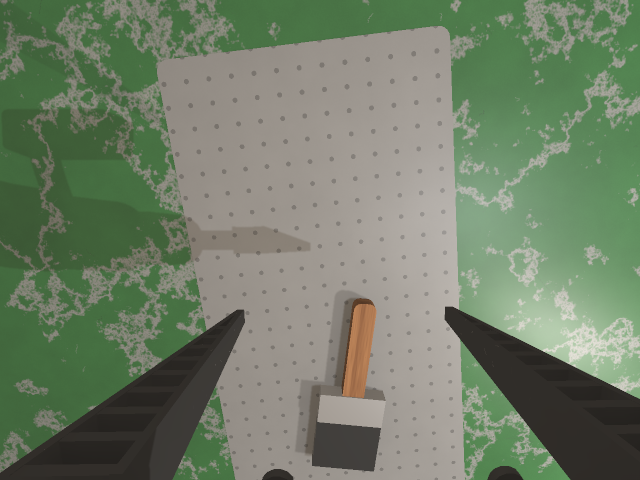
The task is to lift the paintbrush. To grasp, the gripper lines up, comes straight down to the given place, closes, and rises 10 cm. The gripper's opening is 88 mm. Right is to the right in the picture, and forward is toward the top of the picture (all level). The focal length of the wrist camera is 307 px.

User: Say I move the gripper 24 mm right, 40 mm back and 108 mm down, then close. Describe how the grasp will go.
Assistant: It's held firmly, and lifts cleanly.

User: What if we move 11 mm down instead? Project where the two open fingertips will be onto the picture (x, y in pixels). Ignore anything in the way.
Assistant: (250, 305) and (435, 303)

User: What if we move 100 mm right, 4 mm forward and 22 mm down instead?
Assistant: (451, 289) and (624, 287)
